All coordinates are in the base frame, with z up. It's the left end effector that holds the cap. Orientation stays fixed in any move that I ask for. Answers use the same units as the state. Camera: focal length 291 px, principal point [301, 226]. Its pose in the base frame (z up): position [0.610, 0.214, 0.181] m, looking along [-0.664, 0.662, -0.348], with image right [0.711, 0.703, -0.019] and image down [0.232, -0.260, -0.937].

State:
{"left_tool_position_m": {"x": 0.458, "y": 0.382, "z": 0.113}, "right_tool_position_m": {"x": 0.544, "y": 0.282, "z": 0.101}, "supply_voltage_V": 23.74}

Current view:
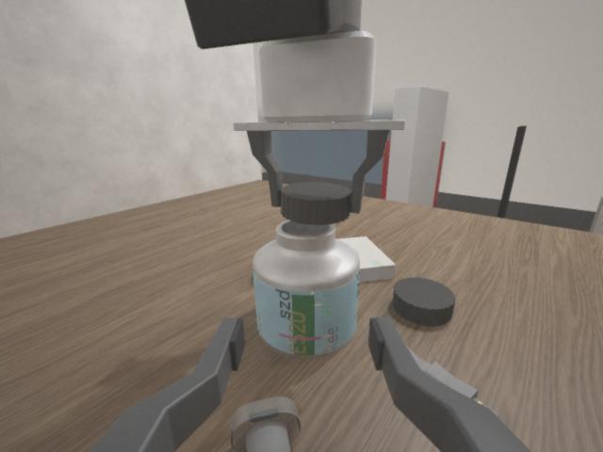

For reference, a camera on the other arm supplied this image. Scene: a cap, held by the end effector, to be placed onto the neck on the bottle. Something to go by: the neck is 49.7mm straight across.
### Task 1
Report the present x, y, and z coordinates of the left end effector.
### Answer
{"x": 0.458, "y": 0.382, "z": 0.113}
